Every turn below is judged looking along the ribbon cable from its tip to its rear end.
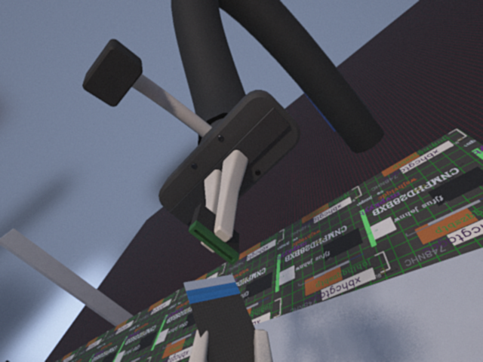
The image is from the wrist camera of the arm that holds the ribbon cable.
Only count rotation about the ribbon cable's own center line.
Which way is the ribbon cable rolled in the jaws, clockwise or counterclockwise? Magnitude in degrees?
Counterclockwise, 25°
